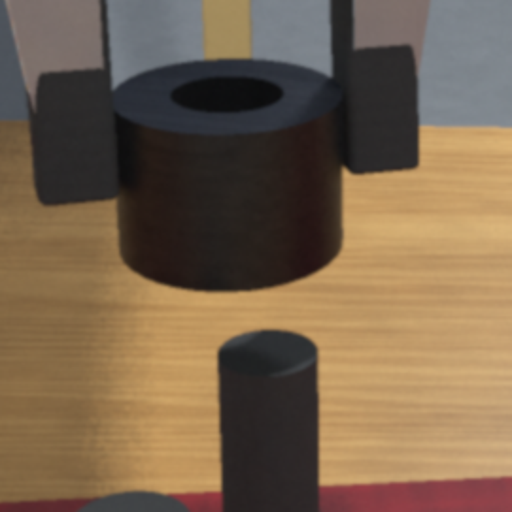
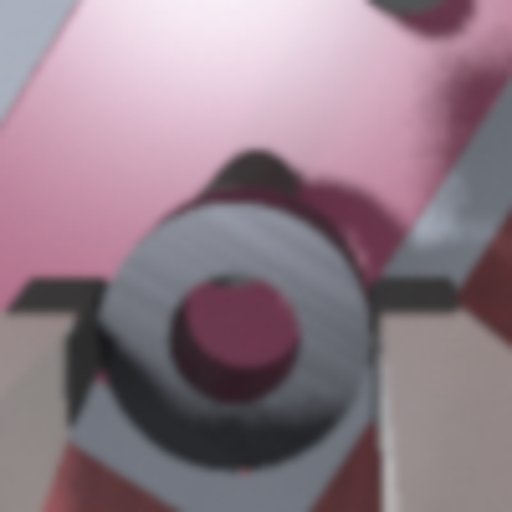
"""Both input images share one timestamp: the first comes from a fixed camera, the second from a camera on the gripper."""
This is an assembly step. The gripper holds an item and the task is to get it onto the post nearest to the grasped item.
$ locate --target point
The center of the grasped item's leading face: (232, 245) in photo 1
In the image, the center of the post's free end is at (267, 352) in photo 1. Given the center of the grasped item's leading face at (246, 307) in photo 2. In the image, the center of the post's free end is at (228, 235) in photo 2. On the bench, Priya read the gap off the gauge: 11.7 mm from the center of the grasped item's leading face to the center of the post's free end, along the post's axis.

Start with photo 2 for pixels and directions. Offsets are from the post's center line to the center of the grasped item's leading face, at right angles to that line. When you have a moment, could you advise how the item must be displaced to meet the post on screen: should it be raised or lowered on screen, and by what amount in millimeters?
Raised, 6.4 mm

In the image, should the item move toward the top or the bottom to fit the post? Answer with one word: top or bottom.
top
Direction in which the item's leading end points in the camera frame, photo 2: [0.00, -0.10, 0.99]
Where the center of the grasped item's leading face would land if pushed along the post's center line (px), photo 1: (234, 331)

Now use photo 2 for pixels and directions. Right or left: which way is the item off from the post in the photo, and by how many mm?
Right, 2.8 mm

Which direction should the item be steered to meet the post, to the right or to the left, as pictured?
It should be steered to the left.
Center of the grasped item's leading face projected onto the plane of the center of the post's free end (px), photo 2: (252, 290)
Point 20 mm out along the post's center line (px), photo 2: (213, 259)
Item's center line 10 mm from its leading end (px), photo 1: (229, 168)
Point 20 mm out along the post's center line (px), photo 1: (264, 198)
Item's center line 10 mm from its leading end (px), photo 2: (240, 323)

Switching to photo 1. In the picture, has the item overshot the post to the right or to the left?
It has overshot to the left.
